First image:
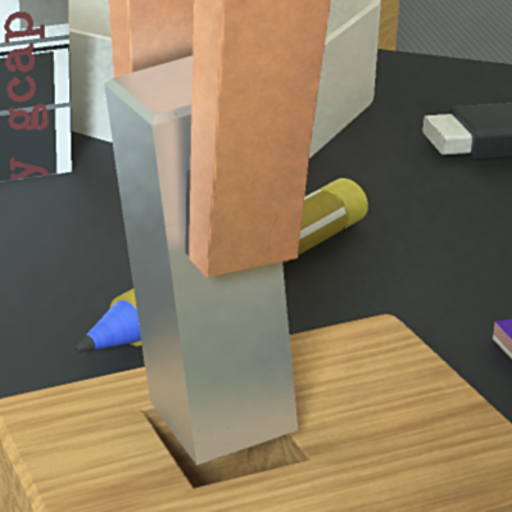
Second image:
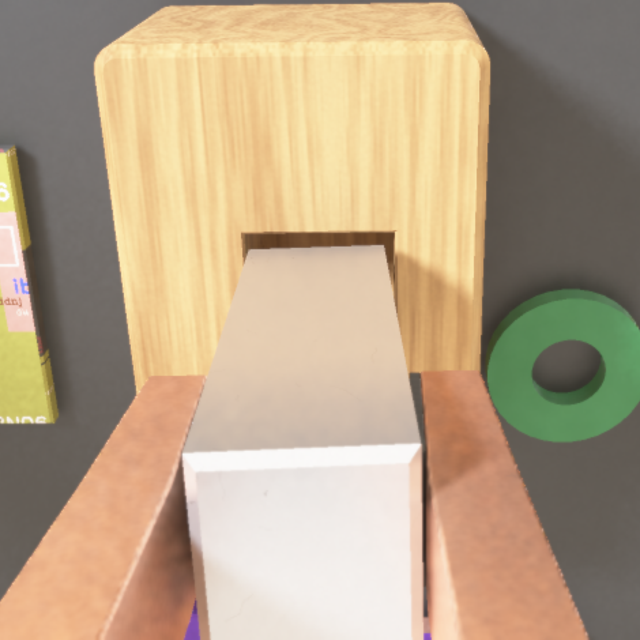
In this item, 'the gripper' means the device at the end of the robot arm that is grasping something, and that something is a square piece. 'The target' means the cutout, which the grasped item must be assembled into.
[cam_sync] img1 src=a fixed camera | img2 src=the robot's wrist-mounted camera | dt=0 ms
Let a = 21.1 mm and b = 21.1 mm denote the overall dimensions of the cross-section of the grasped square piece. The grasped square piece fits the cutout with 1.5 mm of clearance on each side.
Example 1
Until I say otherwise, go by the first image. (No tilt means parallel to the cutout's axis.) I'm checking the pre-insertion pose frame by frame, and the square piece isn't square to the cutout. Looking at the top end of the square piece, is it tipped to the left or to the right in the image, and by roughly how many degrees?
To the left, about 7°

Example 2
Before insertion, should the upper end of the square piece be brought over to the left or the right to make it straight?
right

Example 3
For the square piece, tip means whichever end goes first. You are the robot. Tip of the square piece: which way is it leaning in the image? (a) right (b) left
a
